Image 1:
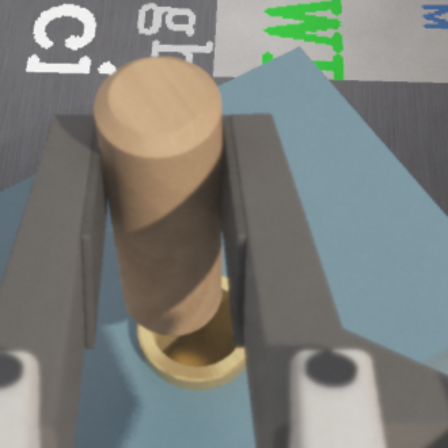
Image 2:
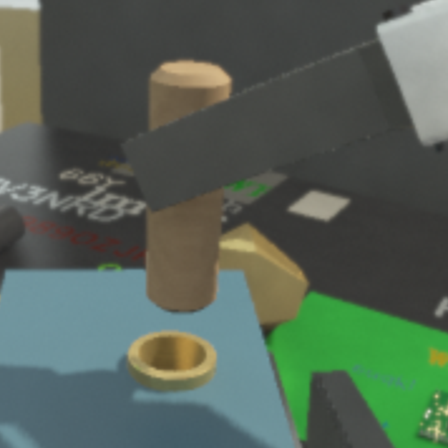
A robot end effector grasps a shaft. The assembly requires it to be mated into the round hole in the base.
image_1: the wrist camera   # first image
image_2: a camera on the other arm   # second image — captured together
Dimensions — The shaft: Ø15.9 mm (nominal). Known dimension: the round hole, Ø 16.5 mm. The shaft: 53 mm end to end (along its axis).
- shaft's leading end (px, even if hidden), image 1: (173, 296)
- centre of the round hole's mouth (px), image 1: (197, 323)
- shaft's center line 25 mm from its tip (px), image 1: (166, 214)
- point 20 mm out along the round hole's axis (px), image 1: (195, 267)
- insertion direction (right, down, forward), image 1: [0.04, 0.59, 0.80]
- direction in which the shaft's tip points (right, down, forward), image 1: [0.04, 0.59, 0.80]
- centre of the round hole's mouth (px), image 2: (172, 352)
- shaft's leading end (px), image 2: (180, 300)
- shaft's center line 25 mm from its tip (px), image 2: (185, 197)
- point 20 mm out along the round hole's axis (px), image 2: (175, 278)
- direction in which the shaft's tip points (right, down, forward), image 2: [-0.02, 0.83, 0.56]
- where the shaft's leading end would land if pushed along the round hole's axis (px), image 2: (178, 363)
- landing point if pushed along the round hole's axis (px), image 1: (176, 341)

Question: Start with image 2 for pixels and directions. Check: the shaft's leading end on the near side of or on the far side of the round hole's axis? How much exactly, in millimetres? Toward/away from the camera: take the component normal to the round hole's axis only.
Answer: 4.8 mm to the near side

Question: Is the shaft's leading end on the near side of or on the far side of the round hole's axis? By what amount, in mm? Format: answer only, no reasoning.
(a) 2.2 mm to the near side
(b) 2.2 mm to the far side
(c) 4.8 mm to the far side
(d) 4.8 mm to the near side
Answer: d

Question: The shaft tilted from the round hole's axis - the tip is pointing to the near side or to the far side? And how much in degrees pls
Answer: 0.0 degrees

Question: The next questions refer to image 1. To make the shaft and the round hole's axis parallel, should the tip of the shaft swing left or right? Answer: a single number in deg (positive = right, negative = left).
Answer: 0.0
